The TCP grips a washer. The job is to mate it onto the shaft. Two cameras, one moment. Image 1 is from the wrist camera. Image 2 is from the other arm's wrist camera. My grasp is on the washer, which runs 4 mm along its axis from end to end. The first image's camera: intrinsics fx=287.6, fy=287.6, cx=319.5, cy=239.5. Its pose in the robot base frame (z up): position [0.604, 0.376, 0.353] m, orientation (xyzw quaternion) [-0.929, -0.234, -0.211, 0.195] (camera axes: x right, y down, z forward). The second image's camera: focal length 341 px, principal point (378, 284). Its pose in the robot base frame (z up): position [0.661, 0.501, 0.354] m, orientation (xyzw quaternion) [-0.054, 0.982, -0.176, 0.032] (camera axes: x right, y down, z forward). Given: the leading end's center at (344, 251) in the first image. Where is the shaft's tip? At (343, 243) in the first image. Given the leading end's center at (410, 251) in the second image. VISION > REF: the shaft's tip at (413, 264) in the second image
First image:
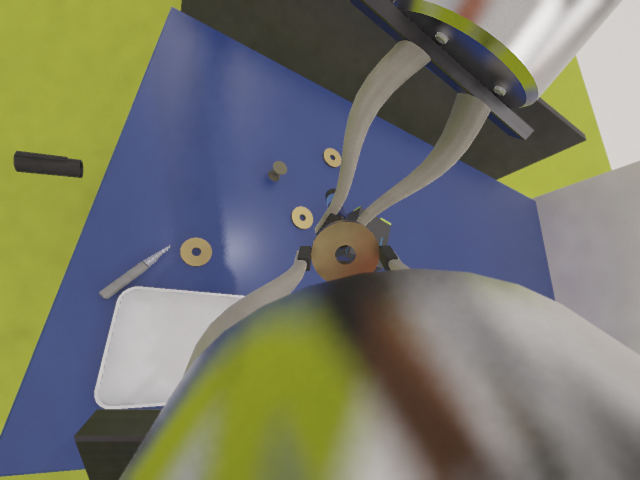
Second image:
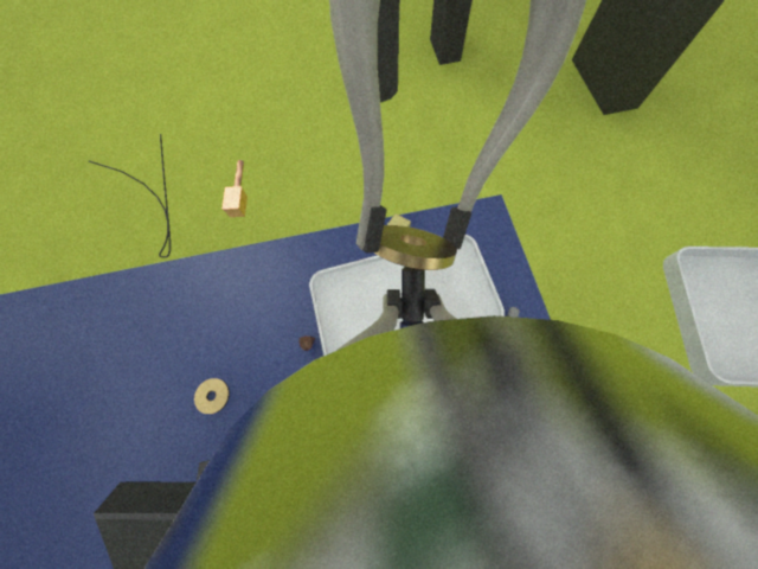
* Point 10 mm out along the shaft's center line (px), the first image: (345, 255)
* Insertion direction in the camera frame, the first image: [-0.05, -0.56, 0.83]
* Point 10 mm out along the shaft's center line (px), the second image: (413, 238)
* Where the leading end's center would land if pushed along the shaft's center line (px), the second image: (410, 263)
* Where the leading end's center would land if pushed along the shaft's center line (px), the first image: (343, 246)
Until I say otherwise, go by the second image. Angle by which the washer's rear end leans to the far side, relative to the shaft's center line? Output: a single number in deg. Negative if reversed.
-11
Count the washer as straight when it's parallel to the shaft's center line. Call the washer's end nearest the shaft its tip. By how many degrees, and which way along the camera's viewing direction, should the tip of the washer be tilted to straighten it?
11° toward the camera
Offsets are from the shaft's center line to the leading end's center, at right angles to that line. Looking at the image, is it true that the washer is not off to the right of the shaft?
Yes
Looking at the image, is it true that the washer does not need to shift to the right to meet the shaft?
No
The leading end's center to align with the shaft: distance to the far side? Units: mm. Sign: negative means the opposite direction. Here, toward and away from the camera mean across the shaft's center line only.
-1.1
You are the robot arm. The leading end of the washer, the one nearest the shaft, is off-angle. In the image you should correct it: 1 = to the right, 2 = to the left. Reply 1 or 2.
1
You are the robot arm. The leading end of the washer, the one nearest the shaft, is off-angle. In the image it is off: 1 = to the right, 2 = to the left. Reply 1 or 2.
2
